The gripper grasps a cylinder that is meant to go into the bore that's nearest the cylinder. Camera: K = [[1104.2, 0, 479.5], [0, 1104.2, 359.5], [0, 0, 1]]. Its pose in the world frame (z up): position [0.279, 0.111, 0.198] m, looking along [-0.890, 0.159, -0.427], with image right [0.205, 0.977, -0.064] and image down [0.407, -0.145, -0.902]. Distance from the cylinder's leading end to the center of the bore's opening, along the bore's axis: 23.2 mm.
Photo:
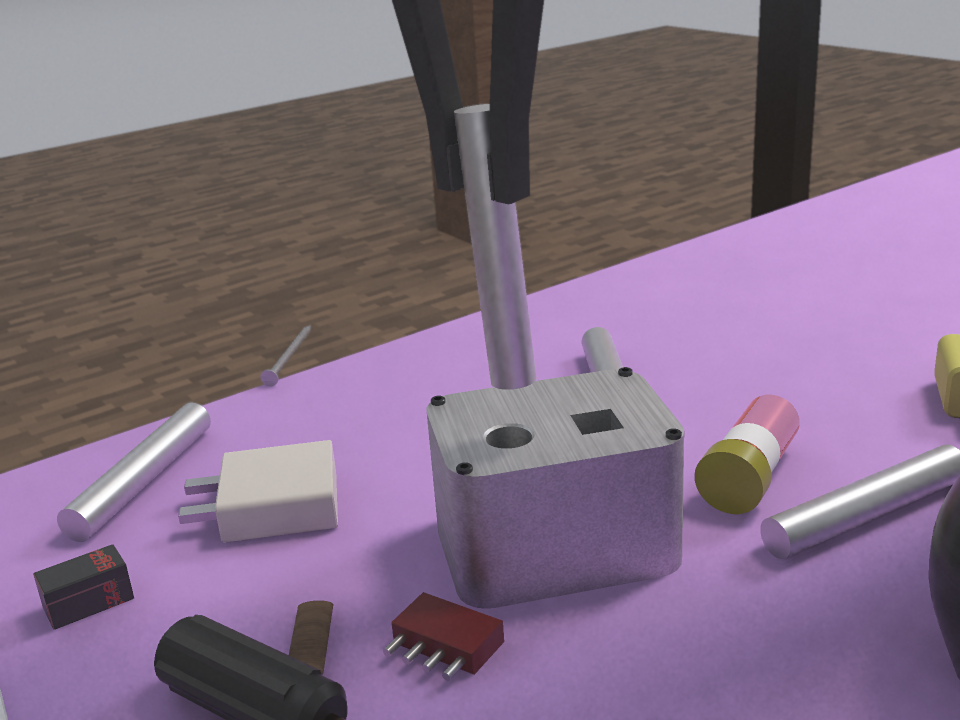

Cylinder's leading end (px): x=513, y=380
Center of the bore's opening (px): x=508, y=435
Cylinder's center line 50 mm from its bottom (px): x=495, y=239
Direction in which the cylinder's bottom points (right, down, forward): [0.13, 0.93, 0.36]
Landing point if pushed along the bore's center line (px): x=517, y=439
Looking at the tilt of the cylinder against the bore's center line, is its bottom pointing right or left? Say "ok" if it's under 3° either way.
Right
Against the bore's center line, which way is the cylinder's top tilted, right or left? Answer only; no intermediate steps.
Left
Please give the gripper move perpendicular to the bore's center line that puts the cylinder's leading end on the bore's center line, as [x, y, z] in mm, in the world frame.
[-3.5, -2.2, 0.0]
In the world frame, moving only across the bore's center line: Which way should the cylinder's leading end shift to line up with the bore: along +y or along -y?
-y
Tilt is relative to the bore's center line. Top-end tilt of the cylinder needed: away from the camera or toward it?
The top end needs tilting 4° toward the camera.
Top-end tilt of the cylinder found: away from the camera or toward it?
The top end is tilted 4° away from the camera.
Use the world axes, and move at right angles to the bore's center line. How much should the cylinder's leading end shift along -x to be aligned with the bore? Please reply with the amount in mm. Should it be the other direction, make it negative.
+3.5
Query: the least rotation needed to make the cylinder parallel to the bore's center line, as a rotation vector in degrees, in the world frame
[-3, 5, 0]
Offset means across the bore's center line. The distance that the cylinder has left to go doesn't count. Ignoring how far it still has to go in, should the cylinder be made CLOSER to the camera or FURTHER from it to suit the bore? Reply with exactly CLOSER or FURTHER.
FURTHER
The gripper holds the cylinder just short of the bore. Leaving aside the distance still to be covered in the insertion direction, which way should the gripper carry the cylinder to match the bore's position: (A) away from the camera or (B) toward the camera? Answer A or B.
A
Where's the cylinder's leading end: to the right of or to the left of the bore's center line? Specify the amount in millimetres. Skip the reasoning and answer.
Right, 2.8 mm
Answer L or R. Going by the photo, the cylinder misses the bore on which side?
R
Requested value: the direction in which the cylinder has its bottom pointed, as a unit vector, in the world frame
[0.09, 0.05, -1.00]
